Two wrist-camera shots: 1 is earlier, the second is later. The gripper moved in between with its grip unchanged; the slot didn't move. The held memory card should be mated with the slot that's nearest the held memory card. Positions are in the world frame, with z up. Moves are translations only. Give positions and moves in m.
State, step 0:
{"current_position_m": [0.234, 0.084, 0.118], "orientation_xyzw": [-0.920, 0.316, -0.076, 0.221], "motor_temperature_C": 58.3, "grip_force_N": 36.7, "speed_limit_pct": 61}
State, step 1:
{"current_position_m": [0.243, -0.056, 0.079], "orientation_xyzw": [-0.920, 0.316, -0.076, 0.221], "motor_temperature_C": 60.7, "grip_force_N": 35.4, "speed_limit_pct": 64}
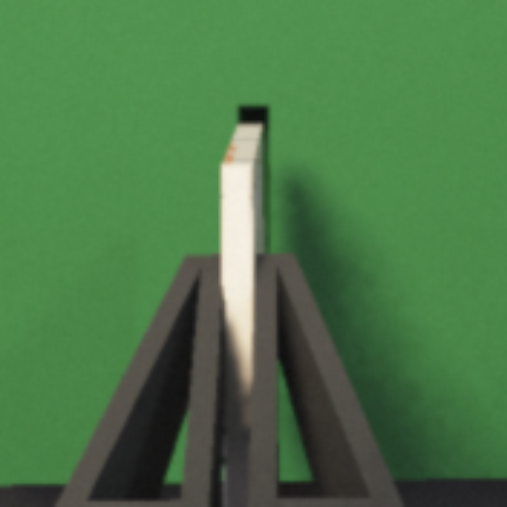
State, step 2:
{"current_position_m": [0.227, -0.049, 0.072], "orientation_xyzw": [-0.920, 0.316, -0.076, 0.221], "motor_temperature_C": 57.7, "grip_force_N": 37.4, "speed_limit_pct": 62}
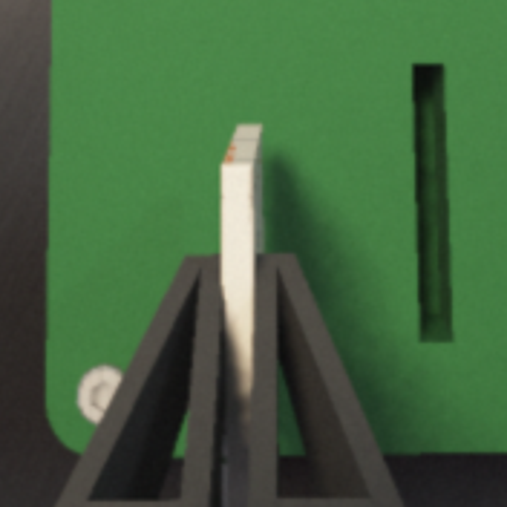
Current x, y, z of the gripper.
[0.227, -0.049, 0.072]
